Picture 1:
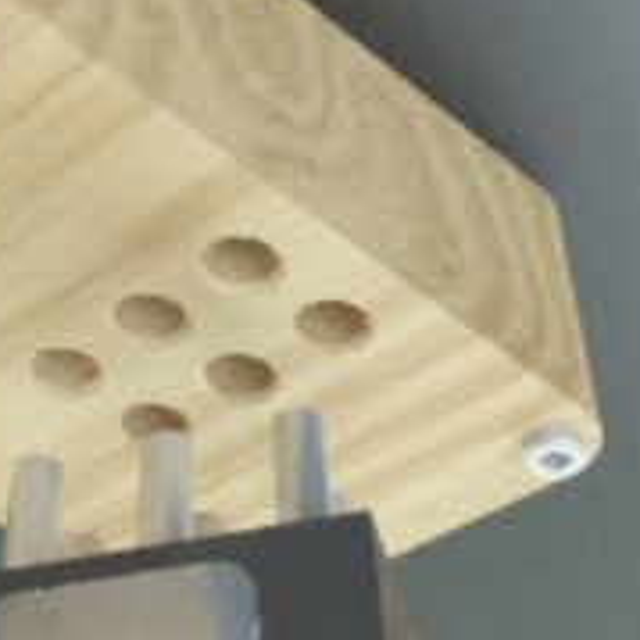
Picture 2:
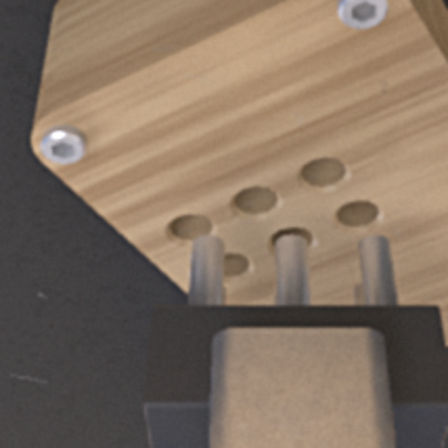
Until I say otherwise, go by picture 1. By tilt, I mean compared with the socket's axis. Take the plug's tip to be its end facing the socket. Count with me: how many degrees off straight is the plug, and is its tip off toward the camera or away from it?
3.6 degrees, away from the camera.
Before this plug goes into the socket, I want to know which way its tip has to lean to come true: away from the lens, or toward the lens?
Toward the lens
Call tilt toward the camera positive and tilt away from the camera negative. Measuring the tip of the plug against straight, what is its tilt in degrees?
-3.6°
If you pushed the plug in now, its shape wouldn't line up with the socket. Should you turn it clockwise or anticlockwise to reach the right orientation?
Turn it anticlockwise.
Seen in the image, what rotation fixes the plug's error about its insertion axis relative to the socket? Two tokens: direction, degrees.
anticlockwise 29.6
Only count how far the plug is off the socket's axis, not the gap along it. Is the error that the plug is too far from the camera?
Yes
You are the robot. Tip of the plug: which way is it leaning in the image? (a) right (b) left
b
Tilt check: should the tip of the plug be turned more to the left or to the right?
right
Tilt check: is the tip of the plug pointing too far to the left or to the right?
left
